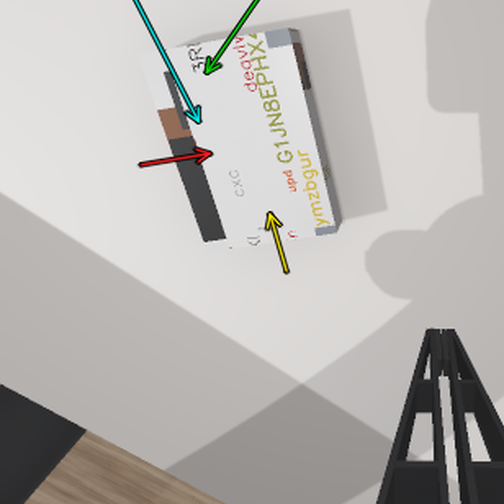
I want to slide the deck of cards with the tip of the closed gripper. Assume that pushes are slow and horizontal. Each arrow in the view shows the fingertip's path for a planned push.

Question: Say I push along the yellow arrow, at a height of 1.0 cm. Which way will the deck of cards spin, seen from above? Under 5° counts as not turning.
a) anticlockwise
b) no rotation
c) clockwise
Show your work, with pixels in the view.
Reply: The push goes from [286, 271] to [270, 214].
In the view, it goes mostly up.
The center of mass is at [250, 146].
The push's line passes through the center of mass.
Pushing up, through the center of mass, slides it with almost no turn.
Answer: b
